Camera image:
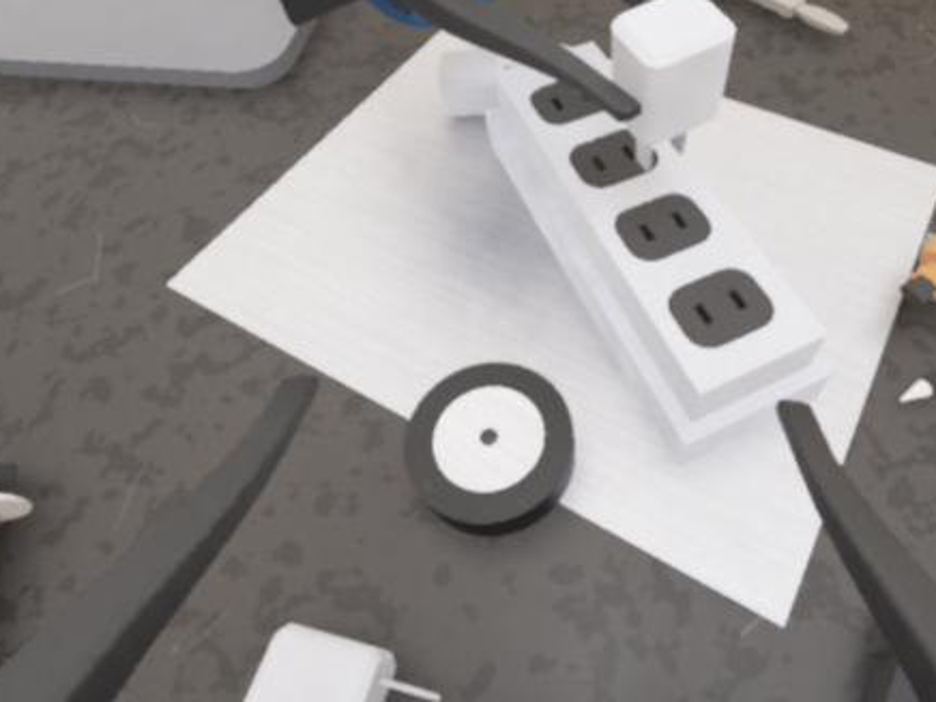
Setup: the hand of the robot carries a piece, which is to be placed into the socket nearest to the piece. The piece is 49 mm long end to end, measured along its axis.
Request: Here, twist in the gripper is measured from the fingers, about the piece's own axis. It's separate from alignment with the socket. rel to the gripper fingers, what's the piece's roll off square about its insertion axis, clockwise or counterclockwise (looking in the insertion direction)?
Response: clockwise

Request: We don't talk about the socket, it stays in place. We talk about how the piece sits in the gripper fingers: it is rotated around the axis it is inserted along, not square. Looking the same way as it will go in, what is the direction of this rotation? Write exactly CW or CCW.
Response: CW

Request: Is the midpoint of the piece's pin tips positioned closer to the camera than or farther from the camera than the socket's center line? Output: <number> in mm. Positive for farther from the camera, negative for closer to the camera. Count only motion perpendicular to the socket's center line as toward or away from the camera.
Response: 5

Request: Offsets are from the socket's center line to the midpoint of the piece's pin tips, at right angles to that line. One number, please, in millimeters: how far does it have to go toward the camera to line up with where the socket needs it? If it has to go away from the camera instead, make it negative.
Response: +5 mm

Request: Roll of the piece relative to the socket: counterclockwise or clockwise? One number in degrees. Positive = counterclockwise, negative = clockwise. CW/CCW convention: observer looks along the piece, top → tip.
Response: 4

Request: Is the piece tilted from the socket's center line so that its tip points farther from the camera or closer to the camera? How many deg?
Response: Farther, 3°

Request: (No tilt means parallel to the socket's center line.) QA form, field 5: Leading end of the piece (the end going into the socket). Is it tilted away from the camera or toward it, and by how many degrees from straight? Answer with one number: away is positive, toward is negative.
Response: 3°

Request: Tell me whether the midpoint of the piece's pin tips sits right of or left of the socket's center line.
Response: Left

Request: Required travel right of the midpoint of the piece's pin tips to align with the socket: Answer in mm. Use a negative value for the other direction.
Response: 3

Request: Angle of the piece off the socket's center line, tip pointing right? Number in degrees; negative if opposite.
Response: 0
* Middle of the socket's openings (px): [662, 226]
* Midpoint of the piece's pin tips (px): [660, 156]
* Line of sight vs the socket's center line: 41°
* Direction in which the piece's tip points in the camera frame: [0.03, 0.48, 0.87]
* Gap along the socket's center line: 27 mm
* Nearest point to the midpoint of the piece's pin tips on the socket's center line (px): [669, 169]
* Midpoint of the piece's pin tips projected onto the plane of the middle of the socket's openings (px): [654, 214]
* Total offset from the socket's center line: 6 mm
